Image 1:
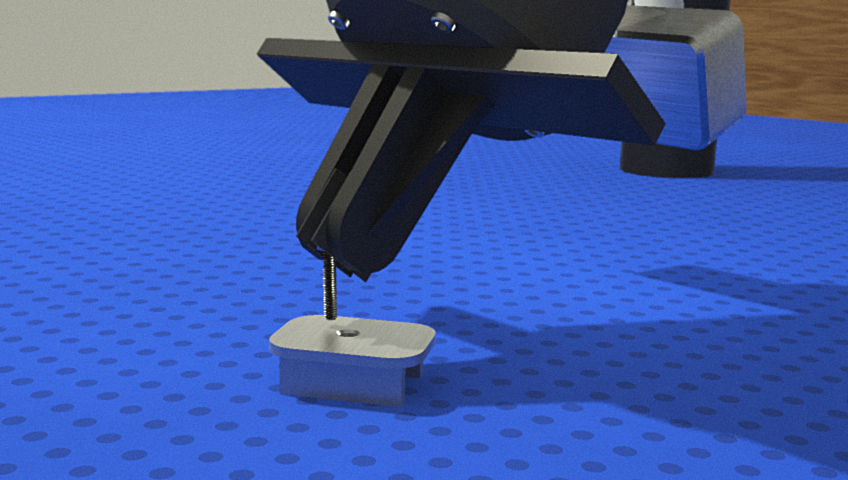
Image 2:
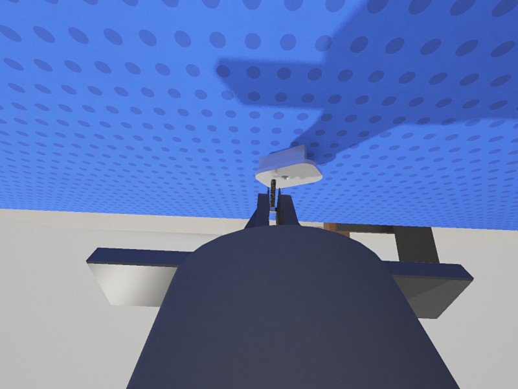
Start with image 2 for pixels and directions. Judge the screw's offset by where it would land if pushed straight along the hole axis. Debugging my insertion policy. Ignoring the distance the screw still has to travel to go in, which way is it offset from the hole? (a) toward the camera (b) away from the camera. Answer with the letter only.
a

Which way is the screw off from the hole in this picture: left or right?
left

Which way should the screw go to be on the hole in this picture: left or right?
right
